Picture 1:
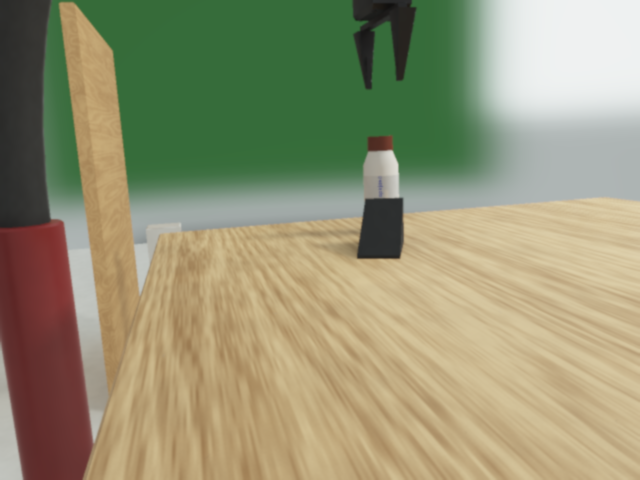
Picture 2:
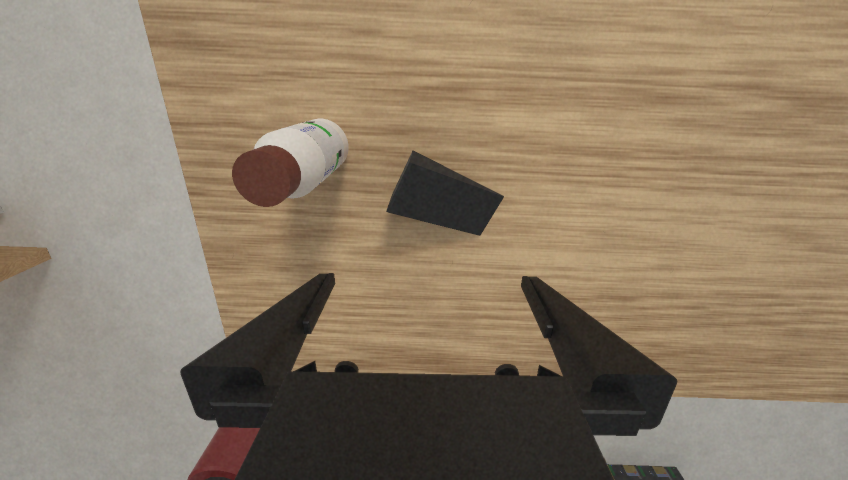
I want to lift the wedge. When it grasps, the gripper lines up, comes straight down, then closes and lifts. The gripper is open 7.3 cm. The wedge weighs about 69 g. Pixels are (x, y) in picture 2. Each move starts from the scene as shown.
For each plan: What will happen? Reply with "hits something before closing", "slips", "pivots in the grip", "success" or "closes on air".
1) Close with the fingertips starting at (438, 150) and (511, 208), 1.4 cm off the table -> slips
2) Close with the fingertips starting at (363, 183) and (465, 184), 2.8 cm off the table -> slips
